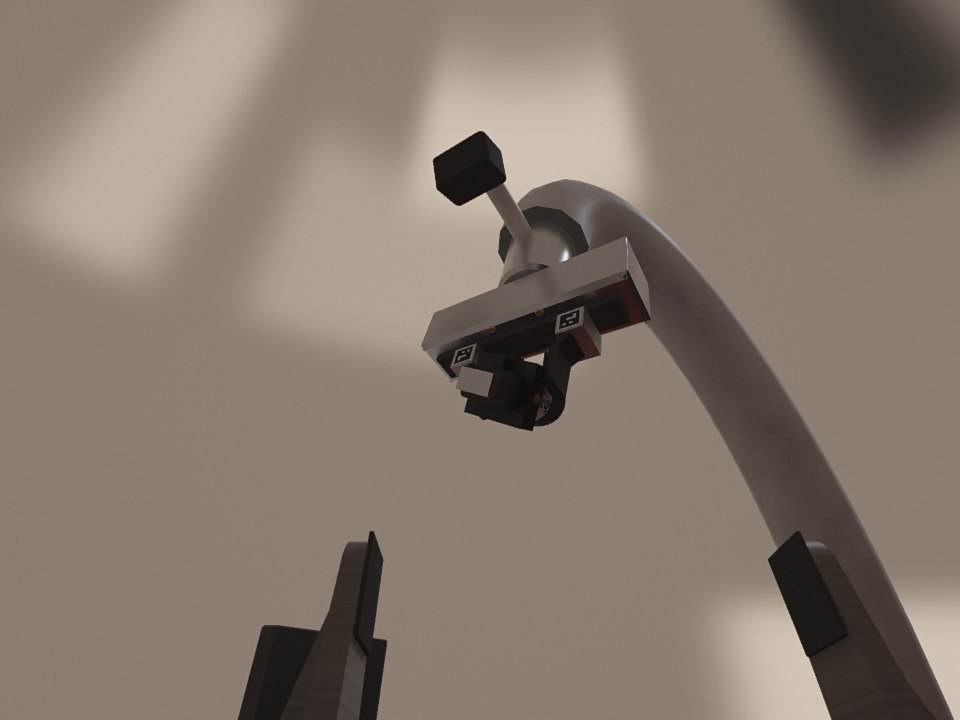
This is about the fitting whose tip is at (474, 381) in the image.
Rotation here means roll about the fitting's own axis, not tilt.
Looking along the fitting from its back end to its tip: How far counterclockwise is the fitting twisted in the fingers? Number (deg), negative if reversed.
+26
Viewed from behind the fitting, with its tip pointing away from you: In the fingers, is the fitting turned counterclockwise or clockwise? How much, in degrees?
26 deg counterclockwise
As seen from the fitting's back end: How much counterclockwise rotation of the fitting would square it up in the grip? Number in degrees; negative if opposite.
-26
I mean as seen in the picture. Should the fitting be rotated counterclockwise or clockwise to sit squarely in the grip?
counterclockwise
